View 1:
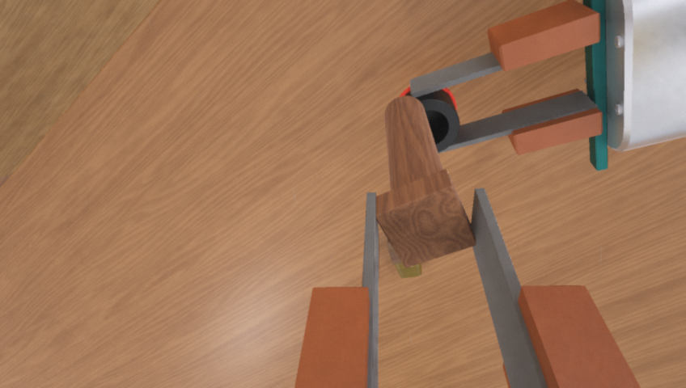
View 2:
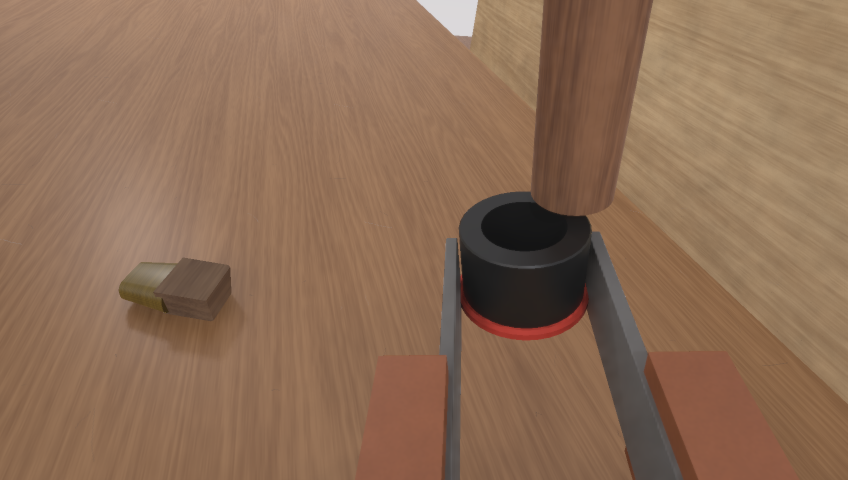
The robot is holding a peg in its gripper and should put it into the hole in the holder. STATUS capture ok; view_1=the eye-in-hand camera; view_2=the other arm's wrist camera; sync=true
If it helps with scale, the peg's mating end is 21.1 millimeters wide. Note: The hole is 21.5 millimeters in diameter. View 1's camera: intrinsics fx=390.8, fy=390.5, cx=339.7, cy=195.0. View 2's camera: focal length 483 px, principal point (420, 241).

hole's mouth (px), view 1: (428, 128)
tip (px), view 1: (404, 115)
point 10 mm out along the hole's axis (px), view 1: (430, 137)
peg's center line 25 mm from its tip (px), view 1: (408, 135)
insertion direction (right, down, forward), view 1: [0.09, -0.58, 0.81]
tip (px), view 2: (571, 192)
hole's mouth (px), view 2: (523, 224)
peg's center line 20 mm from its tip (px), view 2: (580, 121)
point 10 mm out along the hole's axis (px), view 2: (524, 191)
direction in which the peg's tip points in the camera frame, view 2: [0.09, 0.77, 0.63]
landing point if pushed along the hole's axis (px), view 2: (570, 201)
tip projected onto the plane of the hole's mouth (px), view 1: (404, 112)
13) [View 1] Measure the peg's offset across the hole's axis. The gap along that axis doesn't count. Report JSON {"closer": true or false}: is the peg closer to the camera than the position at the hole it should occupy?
{"closer": true}
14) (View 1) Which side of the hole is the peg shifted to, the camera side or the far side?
The camera side, 12.0 mm.
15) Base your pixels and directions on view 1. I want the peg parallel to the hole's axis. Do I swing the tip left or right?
right
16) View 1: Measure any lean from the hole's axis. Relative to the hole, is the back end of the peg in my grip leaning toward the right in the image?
Yes
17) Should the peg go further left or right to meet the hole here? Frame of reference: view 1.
right
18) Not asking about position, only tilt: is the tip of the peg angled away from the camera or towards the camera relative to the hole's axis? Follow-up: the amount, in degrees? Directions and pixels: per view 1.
1.5° away
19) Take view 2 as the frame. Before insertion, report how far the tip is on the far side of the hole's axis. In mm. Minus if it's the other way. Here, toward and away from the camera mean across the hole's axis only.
11.8
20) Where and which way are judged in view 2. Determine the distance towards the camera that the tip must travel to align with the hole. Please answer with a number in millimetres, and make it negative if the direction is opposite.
11.8
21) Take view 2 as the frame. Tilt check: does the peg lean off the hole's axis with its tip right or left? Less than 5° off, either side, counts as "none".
none
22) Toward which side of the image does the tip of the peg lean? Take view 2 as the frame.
Left
